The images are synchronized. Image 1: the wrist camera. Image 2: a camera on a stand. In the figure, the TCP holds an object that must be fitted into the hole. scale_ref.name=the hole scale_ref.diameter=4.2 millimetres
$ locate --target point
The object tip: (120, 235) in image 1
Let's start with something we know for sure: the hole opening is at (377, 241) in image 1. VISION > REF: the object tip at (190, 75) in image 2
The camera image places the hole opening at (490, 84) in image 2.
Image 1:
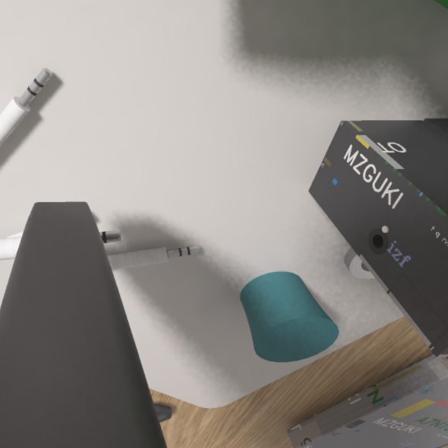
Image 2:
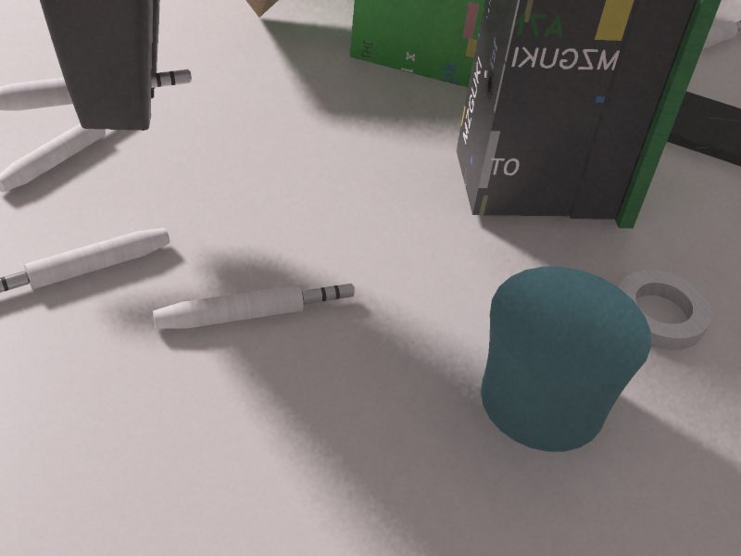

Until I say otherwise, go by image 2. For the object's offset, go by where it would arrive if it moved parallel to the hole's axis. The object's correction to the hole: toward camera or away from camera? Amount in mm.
Toward camera, 2.4 mm.
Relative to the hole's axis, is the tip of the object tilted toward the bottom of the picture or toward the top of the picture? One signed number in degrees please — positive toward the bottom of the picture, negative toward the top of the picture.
-9
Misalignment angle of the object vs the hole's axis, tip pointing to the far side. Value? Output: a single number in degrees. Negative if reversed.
8
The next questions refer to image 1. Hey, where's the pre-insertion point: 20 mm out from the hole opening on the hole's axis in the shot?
(311, 241)
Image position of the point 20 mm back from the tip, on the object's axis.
(54, 243)
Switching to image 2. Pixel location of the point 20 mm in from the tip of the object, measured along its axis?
(110, 85)
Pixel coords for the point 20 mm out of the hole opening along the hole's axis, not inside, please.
(414, 82)
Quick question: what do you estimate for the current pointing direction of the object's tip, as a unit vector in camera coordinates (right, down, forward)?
[0.96, -0.17, 0.23]
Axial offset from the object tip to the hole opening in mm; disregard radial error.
77.3 mm
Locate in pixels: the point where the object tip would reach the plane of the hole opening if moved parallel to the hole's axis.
(487, 84)
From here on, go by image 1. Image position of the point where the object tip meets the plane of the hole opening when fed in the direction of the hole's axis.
(378, 233)
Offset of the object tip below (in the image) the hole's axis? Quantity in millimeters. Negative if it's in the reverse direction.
-2.3
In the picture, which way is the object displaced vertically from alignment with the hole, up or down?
Up
